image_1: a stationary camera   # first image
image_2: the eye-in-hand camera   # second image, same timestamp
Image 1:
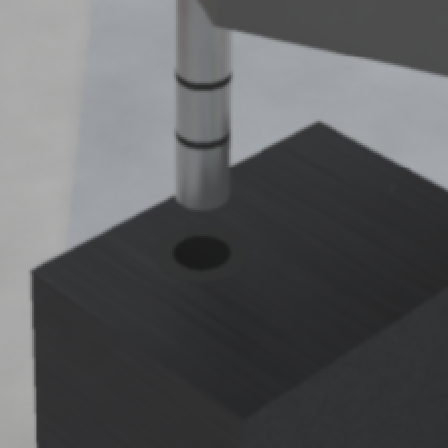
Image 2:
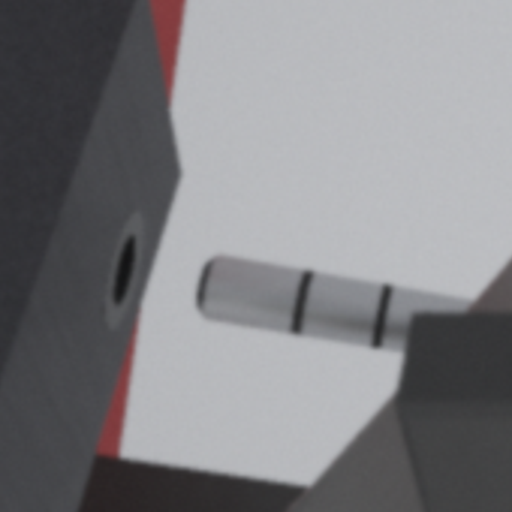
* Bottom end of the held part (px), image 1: [202, 201]
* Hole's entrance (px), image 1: [201, 252]
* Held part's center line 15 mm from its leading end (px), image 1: [203, 88]
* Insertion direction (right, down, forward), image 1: [-0.03, 0.92, 0.39]
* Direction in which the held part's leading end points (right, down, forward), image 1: [-0.03, 0.92, 0.39]
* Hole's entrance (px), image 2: [124, 270]
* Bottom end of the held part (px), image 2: [201, 284]
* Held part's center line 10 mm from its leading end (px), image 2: [309, 303]
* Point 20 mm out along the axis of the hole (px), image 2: [340, 307]
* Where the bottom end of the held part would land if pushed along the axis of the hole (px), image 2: [124, 271]
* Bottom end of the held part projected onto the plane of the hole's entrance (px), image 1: [201, 252]

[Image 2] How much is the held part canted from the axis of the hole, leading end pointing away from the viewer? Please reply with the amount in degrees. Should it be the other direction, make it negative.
0

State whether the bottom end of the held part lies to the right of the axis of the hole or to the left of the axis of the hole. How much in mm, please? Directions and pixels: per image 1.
0.0 mm
